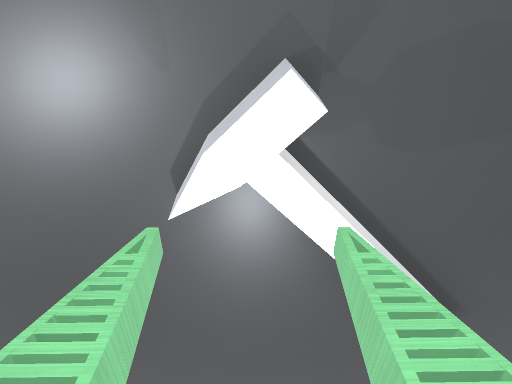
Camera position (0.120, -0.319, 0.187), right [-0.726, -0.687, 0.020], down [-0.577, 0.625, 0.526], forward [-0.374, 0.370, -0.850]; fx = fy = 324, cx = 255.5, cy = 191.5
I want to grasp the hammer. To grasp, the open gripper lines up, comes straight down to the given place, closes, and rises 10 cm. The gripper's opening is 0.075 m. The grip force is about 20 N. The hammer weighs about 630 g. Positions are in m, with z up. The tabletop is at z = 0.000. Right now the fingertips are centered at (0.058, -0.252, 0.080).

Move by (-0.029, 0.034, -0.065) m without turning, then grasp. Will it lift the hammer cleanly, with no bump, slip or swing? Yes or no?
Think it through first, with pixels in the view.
Open fingertips: (190, 228) and (302, 228)
Their height above the table: 0.015 m
Way in: a finger hits the hammer at (311, 225).
Answer: No

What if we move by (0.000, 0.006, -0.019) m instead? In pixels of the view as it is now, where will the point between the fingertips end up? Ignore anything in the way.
(239, 221)

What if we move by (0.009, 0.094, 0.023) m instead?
(98, 377)
